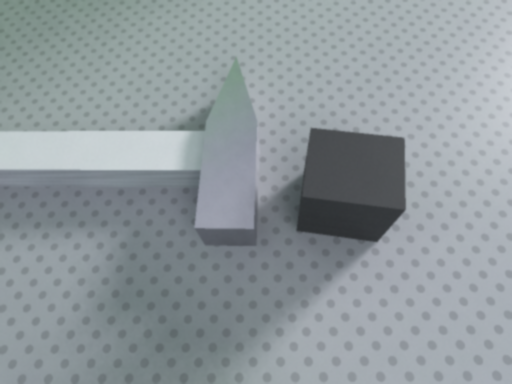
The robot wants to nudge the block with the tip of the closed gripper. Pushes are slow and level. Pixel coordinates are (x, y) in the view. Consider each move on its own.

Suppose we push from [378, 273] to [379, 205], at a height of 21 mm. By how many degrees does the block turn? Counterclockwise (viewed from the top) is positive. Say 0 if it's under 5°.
29

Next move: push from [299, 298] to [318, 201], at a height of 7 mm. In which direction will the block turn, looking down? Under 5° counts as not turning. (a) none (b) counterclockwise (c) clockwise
c

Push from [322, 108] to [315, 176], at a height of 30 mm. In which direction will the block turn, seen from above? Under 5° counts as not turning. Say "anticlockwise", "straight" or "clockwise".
anticlockwise

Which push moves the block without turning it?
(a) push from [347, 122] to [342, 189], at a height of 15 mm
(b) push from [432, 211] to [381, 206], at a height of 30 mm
(a)
